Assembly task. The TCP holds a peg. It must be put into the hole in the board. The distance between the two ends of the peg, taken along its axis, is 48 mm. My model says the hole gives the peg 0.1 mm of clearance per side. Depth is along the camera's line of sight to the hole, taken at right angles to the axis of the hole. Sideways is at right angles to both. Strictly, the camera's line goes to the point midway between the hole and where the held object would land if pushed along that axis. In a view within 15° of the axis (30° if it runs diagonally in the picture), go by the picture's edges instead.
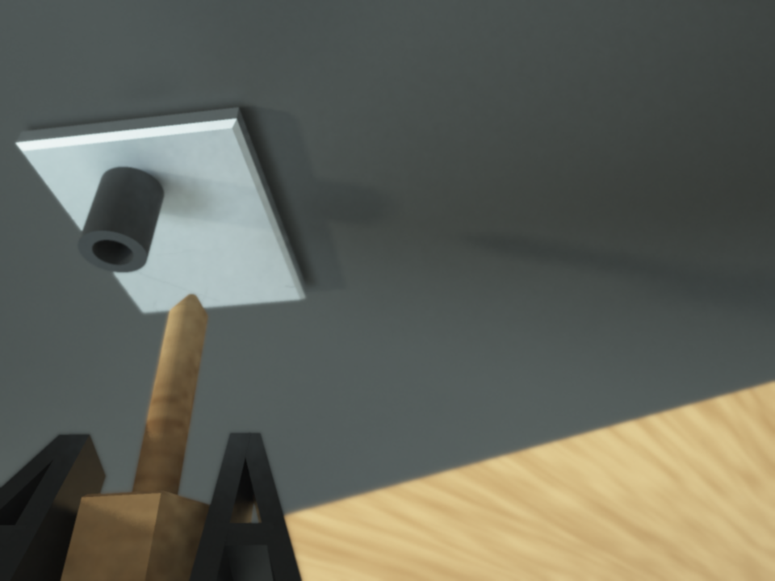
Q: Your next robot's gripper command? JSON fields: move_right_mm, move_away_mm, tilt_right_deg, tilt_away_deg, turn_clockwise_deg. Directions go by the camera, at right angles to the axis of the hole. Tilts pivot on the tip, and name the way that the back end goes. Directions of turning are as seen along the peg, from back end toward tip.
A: {"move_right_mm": -12.2, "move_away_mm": -1.5, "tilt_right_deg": -1, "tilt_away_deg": -2, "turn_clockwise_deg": 0}
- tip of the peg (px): [192, 296]
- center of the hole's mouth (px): [112, 252]
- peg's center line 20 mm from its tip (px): [168, 422]
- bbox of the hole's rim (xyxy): [91, 239, 133, 265]
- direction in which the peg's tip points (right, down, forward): [-0.02, -0.82, 0.57]
